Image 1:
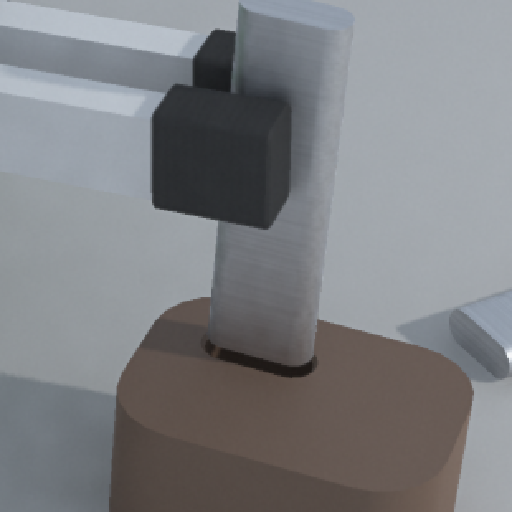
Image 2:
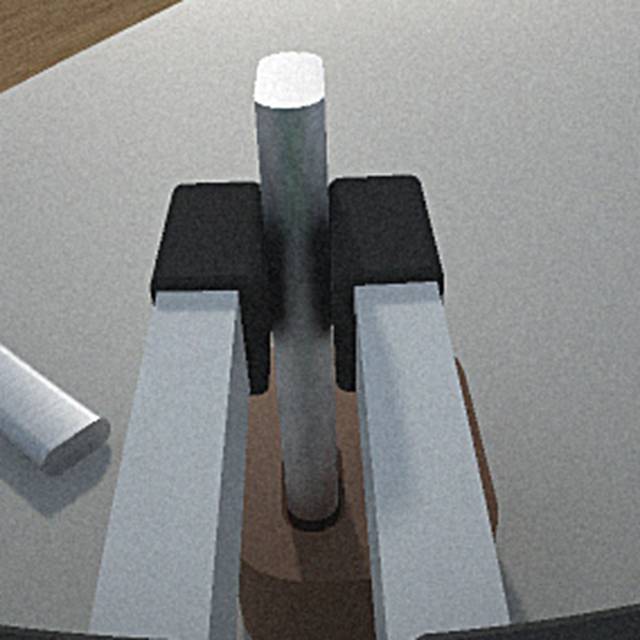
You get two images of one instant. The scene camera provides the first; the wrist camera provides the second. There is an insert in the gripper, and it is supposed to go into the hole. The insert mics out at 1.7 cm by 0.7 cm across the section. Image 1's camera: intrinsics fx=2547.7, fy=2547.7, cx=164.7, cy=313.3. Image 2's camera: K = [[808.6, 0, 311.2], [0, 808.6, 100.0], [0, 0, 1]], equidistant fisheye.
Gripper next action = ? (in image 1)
It's lined up and straight, so guide it straight in.

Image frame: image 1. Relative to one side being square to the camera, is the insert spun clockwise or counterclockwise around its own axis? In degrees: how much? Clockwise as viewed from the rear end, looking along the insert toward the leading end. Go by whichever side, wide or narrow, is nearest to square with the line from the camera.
clockwise, 15°
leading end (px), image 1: (260, 343)
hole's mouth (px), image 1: (259, 352)
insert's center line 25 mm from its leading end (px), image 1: (274, 211)
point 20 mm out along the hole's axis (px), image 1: (270, 247)
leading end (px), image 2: (312, 475)
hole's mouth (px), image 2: (312, 482)
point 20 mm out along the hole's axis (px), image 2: (306, 381)
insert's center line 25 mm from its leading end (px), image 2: (304, 341)
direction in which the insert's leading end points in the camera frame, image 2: [0.04, 0.93, 0.36]
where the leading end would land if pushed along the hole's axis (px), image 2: (312, 482)
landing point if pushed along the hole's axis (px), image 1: (259, 352)
